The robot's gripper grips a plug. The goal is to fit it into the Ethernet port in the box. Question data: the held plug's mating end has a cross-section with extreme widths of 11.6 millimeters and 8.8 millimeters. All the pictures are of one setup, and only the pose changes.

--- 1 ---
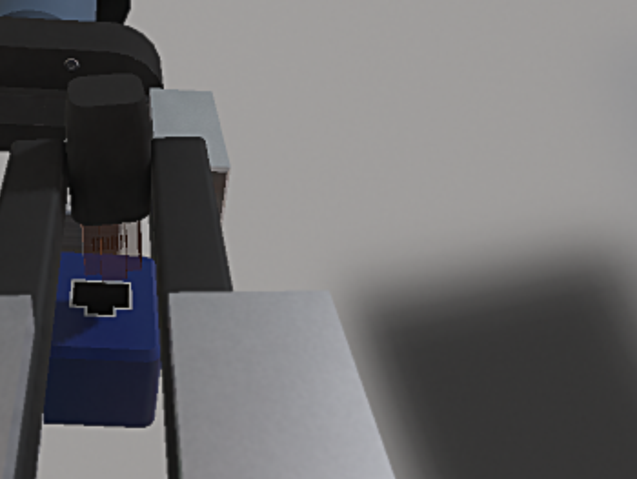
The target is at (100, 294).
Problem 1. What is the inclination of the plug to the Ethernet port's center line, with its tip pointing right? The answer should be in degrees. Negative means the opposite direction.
4
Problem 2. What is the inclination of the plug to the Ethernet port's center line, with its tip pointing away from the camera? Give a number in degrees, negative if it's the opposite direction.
2
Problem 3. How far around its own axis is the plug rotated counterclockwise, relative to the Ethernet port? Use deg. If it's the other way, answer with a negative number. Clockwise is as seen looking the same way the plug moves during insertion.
7
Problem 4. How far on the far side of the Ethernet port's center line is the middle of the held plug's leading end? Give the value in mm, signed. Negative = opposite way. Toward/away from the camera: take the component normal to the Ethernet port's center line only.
0

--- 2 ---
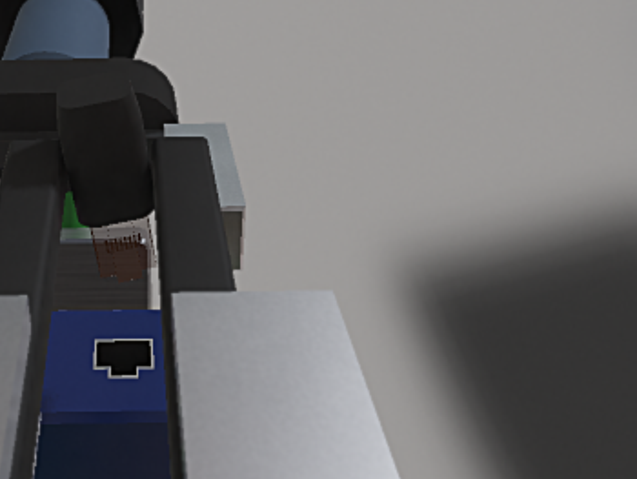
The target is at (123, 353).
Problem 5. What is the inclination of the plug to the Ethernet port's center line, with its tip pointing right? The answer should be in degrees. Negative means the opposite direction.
7
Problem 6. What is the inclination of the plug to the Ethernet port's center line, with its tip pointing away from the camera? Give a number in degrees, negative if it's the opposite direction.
0
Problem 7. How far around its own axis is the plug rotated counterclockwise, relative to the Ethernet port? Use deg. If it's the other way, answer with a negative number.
7
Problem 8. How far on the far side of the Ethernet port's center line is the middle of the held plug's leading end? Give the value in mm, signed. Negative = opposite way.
1

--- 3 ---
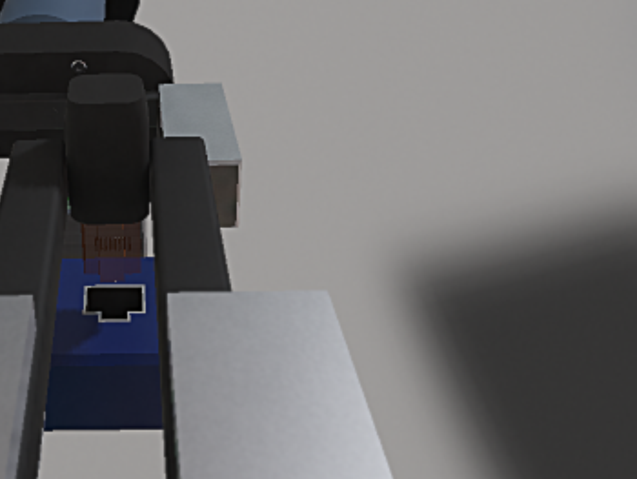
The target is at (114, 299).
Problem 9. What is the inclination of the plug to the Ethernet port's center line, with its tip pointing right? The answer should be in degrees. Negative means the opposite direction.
0
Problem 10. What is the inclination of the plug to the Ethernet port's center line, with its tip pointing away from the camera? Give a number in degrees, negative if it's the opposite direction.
0
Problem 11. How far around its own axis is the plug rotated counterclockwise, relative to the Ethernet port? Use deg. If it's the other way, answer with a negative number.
0
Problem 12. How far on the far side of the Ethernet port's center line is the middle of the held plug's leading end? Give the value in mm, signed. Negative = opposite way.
0

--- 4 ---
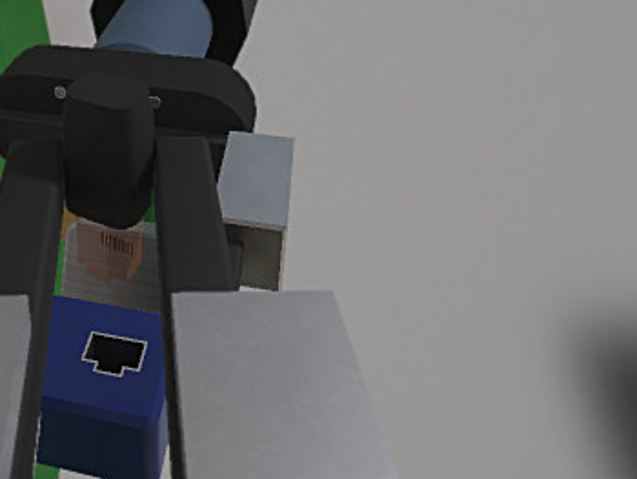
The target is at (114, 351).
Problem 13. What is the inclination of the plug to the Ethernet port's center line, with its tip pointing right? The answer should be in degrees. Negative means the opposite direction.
-1
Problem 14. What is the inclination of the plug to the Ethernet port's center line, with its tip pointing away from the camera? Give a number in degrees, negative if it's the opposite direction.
1
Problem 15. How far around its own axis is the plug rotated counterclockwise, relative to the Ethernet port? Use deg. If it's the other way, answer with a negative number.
-12
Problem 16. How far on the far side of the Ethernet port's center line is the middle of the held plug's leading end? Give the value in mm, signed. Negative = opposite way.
2

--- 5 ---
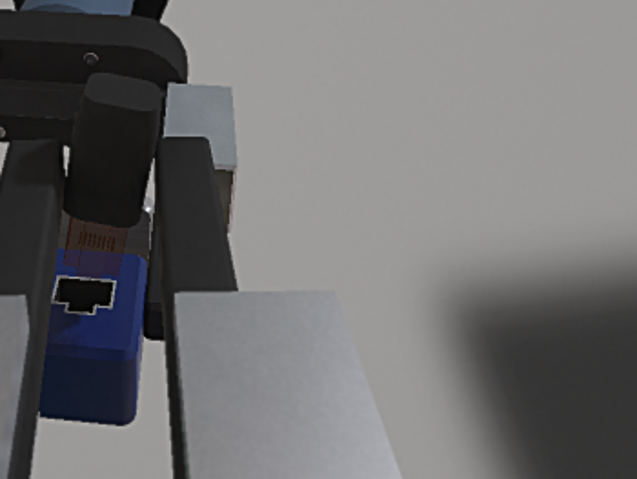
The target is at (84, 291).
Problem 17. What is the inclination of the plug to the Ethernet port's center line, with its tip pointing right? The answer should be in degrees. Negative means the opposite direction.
-8
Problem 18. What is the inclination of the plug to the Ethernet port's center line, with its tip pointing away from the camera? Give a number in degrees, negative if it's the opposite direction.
2
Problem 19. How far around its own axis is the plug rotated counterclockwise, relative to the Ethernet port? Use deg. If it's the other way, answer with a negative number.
-1
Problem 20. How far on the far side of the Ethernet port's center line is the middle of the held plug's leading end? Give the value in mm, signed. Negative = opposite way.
0

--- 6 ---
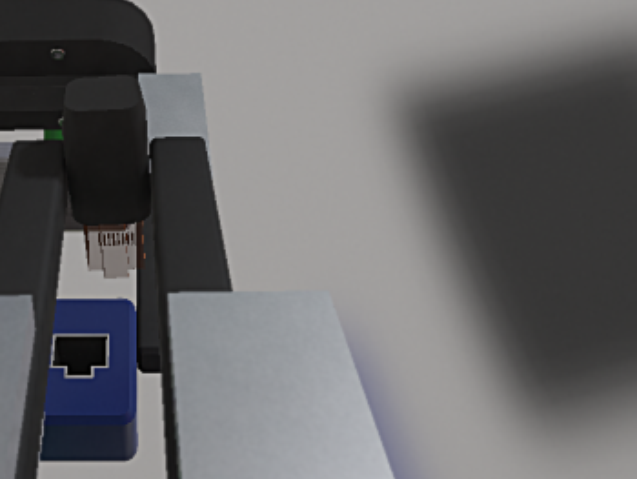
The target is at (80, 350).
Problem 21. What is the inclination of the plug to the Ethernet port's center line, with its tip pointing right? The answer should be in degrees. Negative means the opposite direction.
1
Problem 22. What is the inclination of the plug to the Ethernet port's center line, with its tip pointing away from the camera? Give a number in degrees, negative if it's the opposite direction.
-10
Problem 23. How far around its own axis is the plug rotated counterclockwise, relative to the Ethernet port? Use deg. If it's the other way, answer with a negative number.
1
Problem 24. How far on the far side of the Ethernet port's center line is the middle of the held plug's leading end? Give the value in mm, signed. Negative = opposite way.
4

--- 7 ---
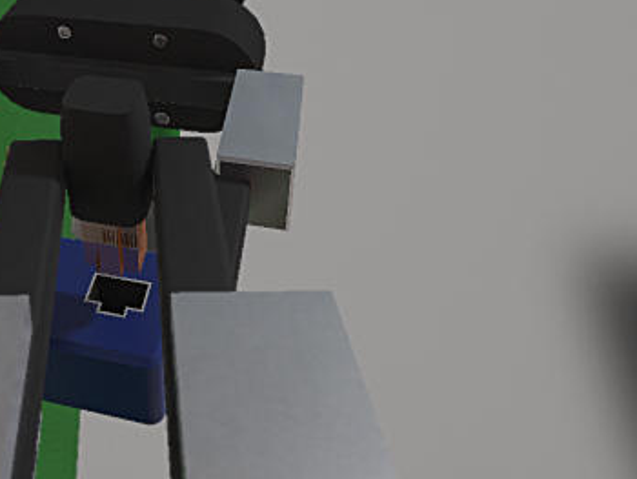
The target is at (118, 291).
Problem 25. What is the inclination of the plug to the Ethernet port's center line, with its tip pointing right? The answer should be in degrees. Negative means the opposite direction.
0
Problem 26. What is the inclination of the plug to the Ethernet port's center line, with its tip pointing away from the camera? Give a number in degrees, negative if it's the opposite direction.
0
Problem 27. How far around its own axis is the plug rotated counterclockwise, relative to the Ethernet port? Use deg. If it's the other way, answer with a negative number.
0
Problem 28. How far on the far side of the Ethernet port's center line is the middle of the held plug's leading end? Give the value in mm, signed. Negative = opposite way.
0

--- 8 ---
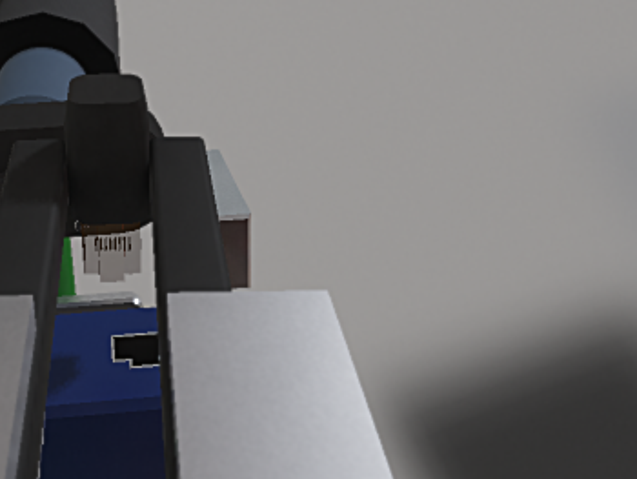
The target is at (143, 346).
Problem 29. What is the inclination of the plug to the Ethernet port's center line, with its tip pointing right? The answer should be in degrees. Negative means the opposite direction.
-1
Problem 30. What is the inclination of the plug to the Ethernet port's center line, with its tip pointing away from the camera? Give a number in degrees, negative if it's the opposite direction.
10
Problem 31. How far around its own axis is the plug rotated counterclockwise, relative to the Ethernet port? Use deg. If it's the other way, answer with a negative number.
-4
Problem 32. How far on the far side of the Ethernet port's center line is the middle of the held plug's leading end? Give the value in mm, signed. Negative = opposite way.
6
